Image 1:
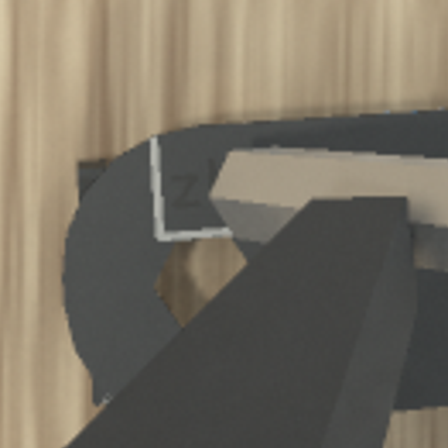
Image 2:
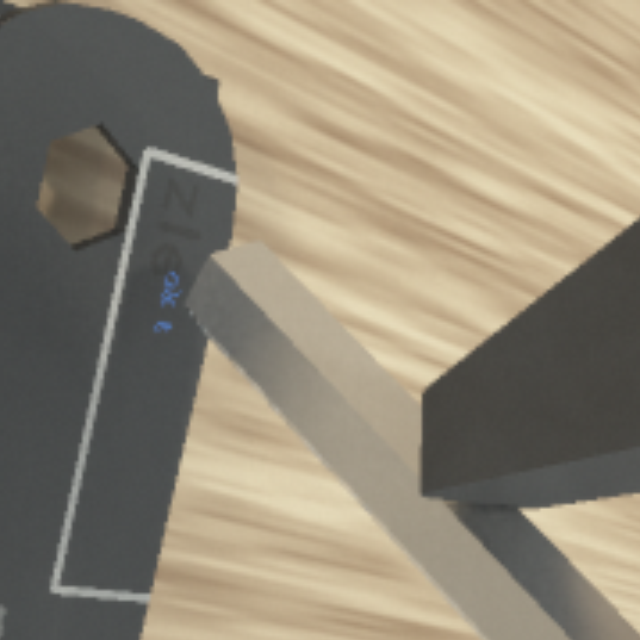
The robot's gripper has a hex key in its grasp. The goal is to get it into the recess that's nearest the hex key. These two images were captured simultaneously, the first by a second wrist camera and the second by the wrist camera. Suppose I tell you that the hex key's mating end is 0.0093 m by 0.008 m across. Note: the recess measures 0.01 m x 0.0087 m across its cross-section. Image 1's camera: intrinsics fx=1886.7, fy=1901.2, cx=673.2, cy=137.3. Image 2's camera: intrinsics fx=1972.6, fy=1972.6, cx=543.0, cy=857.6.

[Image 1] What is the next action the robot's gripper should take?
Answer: Tilt the hex key's back end 21 deg to the left, pivoting on its tip. Shift the hex key 3.9 mm to the left and 9.5 mm toward the bottom of the picture. Then guide it straight in.
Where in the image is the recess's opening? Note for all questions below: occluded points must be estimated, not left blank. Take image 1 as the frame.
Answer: [206, 282]
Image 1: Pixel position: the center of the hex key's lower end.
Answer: [252, 191]
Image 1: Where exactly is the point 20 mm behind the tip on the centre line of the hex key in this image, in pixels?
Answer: [358, 204]
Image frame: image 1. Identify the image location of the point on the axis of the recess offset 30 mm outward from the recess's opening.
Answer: [230, 337]
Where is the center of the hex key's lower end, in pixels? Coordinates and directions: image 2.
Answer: [230, 285]
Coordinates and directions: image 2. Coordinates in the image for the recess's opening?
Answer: [88, 187]
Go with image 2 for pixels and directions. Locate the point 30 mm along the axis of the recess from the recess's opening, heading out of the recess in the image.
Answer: [339, 260]
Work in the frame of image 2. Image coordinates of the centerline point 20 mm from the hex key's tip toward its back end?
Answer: [365, 429]
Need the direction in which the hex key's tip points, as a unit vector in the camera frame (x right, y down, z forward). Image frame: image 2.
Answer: [-0.59, -0.68, 0.44]
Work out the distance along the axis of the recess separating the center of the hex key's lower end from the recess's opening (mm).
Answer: 8.1
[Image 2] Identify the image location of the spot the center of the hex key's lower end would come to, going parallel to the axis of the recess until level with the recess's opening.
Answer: [169, 266]
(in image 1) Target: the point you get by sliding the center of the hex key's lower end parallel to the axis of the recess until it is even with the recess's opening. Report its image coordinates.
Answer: [245, 183]
